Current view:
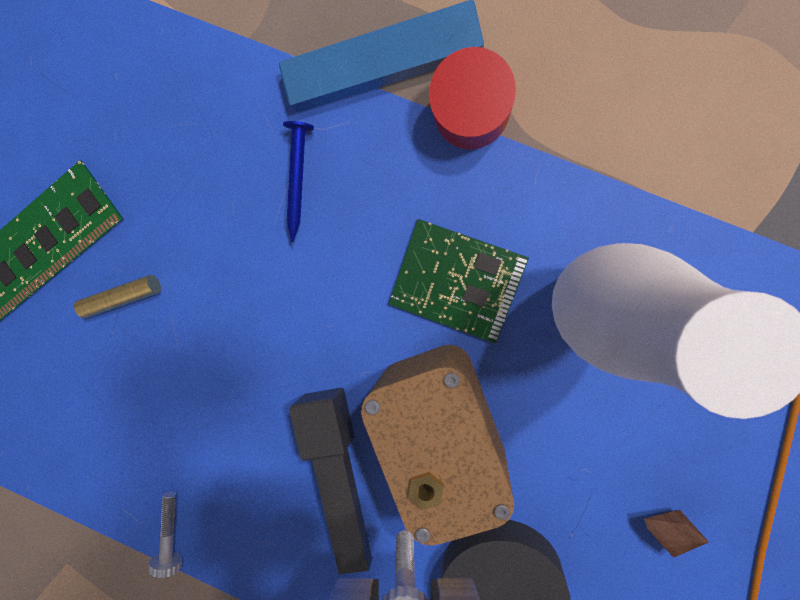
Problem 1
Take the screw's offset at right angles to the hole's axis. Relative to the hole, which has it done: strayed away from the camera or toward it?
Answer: away
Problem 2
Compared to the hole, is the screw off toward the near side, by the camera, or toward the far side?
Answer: Toward the far side, 10.5 mm.
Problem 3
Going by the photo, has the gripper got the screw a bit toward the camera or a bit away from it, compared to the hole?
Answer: A bit away from the camera, 10.5 mm.
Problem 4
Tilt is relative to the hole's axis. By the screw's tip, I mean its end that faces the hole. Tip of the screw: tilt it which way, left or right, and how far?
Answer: 7.2° to the right
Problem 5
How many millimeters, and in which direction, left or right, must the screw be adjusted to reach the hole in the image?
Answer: 3.9 mm, right
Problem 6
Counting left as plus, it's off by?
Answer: 3.9 mm
